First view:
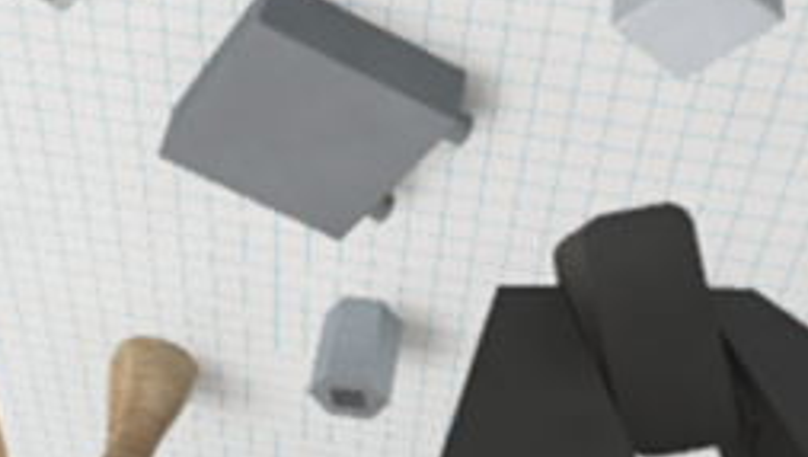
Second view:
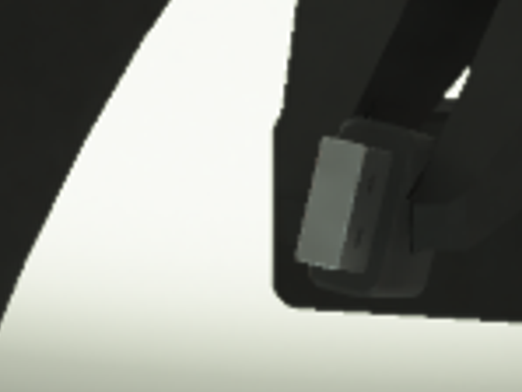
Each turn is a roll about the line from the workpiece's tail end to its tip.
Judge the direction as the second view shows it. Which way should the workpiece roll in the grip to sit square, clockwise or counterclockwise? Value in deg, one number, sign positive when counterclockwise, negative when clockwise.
10.7

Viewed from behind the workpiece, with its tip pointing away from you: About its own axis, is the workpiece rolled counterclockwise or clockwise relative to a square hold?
Counterclockwise
